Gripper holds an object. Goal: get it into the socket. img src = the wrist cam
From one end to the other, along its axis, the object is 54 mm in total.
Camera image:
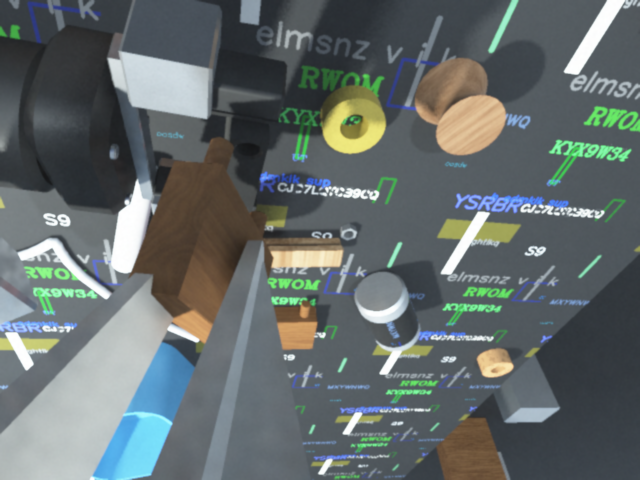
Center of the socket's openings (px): (242, 184)
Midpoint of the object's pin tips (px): (243, 183)
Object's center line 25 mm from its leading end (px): (224, 244)
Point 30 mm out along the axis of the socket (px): (238, 257)
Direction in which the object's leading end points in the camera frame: [0.19, -0.88, 0.43]
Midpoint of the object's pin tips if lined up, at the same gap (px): (241, 193)
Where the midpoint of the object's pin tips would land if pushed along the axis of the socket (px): (243, 174)
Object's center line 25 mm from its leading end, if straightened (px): (239, 247)

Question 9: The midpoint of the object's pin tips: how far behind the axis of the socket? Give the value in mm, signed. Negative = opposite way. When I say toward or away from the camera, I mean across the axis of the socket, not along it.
-7.6

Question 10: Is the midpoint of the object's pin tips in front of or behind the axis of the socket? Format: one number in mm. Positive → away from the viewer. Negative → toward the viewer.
-7.6

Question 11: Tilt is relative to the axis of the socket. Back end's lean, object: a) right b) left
b

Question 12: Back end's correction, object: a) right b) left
a

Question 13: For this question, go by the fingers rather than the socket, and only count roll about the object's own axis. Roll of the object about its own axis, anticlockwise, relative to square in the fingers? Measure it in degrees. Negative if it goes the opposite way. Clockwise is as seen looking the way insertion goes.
11

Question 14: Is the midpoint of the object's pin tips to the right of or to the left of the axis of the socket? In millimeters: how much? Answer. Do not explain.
0.4 mm right

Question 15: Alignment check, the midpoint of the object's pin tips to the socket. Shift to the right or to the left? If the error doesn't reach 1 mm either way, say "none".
none

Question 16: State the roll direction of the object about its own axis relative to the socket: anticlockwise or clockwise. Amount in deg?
22 degrees anticlockwise

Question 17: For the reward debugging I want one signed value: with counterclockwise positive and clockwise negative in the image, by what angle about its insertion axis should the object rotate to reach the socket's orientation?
-22°
